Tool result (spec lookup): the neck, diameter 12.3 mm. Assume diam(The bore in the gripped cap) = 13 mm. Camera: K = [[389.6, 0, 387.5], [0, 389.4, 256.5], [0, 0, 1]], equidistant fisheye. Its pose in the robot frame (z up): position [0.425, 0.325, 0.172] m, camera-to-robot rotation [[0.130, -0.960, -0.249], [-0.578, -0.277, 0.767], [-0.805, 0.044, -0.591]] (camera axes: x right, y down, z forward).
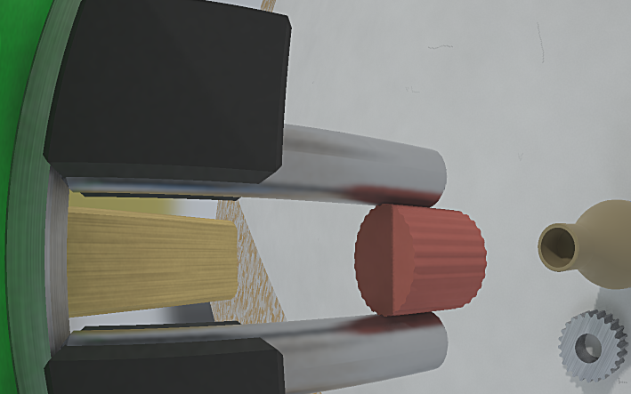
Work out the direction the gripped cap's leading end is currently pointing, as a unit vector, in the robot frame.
[-0.03, -0.06, -1.00]
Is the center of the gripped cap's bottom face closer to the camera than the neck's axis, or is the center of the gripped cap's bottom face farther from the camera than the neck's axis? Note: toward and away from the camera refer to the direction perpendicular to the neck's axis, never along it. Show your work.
Leading end at (450, 259), neck at (557, 247)
Gap along the axis ≈ 40.5 mm
Pushed straight on, it lands at (562, 251)
Its miss has a component of 4.9 px closer to the camera
Scale that way ≈ 3.42 px/mm
Offset = 4.9 / 3.42 = 1.4 mm
So: Closer
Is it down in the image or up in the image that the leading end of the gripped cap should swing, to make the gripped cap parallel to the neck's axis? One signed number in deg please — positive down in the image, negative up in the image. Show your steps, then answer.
Leading end at (450, 259)
10 mm back along its center line: (403, 259)
If it were straight, that would be at (405, 262)
The difference has a component of 2.8 px up in the image
At about 6.44 px/mm, that's 2.8 / 6.44 = 0.4 mm
Its tail end leans asin(0.4 / 10) = 2° that way, so its leading end points down in the image
So: -2
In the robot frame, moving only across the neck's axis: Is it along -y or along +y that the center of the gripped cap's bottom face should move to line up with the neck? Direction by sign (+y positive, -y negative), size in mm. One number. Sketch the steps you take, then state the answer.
Move down in the image ≈ -1.1 mm, along [-0.95, -0.32, 0.00]
Move farther from the camera ≈ 1.4 mm, along [-0.32, 0.95, 0.00]
y: -1.1 × -0.32 + 1.4 × 0.95 = 1.7 mm
So: 1.7
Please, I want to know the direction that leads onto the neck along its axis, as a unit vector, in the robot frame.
[0.00, 0.00, -1.00]
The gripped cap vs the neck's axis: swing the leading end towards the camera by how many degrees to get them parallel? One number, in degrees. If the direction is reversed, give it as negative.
-3
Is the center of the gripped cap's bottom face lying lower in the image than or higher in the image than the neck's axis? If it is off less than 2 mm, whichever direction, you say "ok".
ok
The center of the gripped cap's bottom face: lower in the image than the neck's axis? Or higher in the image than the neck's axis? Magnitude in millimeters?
Lower, 1.1 mm
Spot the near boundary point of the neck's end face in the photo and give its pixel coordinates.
(578, 246)
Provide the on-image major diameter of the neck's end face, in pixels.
49 px
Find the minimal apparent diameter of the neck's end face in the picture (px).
41 px
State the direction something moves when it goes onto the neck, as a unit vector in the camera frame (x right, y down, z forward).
[0.81, -0.04, 0.59]
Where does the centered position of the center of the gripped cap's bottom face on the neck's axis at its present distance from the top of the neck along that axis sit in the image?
(444, 253)
